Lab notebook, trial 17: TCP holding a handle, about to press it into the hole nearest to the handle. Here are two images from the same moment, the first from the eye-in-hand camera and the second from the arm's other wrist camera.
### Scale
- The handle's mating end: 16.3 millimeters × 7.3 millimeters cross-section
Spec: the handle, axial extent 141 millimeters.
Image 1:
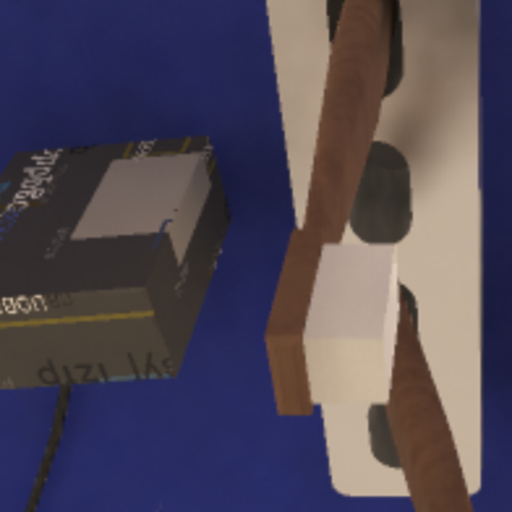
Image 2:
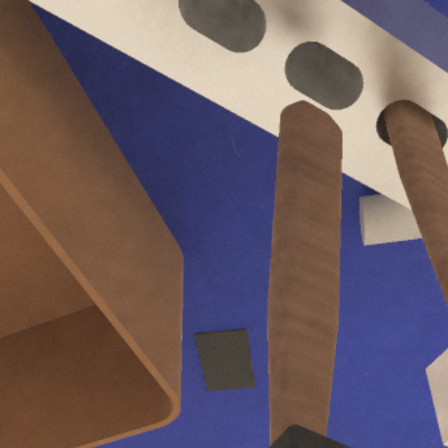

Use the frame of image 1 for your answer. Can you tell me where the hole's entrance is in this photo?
(378, 195)

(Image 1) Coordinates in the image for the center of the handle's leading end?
(372, 281)

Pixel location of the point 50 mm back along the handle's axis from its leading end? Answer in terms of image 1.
(421, 437)

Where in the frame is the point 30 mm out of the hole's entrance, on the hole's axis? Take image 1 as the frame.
(365, 273)

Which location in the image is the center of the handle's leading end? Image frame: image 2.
(312, 113)

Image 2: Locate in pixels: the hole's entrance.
(324, 77)

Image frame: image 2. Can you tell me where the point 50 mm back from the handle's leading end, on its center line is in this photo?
(304, 286)

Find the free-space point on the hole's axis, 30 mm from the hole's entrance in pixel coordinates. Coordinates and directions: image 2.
(336, 142)

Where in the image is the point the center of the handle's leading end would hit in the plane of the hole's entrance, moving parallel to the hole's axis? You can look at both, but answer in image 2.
(304, 65)

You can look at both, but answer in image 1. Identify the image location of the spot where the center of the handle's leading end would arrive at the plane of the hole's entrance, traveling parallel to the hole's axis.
(381, 223)

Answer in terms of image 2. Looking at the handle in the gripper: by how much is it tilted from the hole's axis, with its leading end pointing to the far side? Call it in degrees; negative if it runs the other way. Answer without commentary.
-11

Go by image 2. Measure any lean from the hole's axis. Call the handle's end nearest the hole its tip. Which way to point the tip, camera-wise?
Away from the camera.

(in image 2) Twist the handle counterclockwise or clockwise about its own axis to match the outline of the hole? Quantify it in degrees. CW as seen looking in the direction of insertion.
0°

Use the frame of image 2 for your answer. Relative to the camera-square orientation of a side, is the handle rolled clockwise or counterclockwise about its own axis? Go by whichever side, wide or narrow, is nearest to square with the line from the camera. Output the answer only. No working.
clockwise

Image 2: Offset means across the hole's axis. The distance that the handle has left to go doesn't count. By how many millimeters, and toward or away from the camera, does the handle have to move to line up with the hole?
4 mm away from the camera.

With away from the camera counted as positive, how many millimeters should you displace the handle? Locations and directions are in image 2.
4 mm

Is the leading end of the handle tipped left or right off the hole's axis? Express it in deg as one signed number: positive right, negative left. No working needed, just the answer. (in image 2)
9

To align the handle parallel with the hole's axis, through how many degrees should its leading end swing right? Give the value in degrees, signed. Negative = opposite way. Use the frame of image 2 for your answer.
-9

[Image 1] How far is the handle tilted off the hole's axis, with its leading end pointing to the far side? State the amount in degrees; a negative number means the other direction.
4

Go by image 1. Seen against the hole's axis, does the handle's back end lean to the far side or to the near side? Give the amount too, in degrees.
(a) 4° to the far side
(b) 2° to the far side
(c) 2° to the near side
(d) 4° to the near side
d
